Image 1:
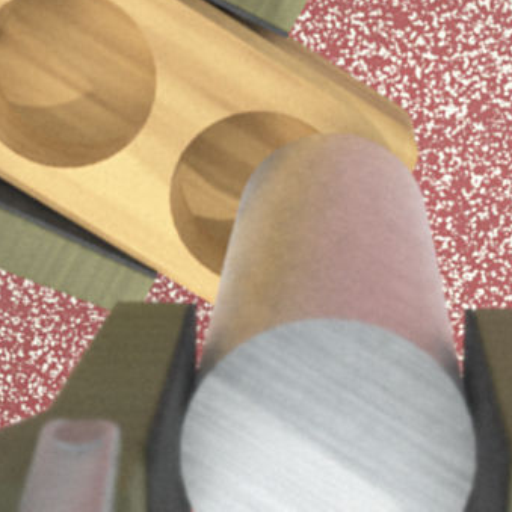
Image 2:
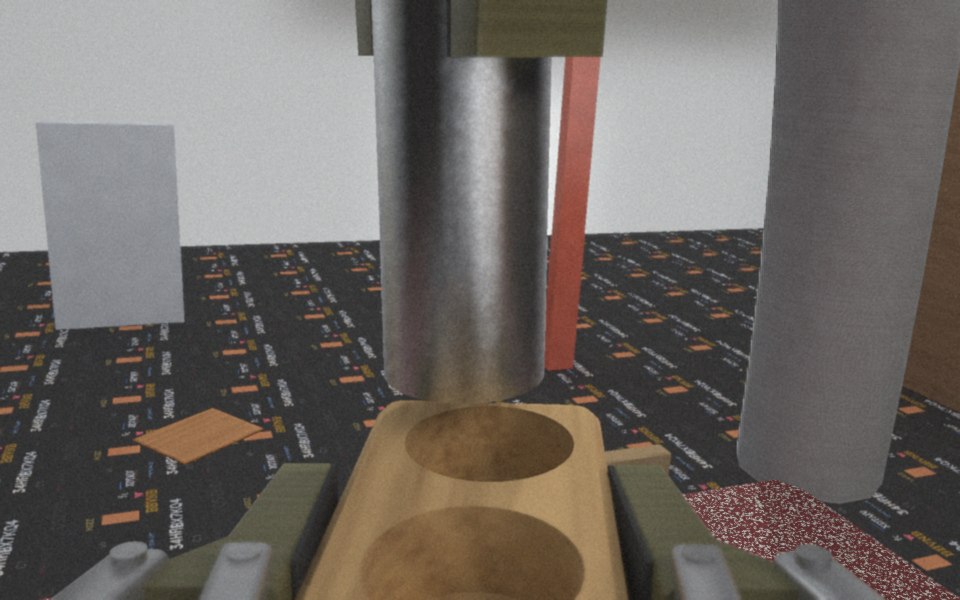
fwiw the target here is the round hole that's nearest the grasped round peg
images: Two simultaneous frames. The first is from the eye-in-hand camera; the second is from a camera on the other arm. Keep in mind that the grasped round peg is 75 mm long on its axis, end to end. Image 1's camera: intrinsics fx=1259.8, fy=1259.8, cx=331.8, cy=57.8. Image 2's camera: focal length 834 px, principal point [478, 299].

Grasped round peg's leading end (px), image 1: [332, 224]
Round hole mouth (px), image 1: [260, 199]
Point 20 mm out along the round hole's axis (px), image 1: [253, 239]
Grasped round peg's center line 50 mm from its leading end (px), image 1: [329, 354]
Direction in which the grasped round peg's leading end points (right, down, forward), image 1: [0.01, -0.20, 0.98]
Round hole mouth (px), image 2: [489, 440]
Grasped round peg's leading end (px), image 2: [464, 371]
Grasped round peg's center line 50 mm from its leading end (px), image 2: [463, 111]
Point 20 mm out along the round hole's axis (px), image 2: [489, 339]
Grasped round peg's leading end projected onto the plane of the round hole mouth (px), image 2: [464, 414]
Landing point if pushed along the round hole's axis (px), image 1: [332, 206]
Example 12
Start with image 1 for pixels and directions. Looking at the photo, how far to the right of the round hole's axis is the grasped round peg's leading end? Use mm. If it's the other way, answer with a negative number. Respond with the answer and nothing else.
+12
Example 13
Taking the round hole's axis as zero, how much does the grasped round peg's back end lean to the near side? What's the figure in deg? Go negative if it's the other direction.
0
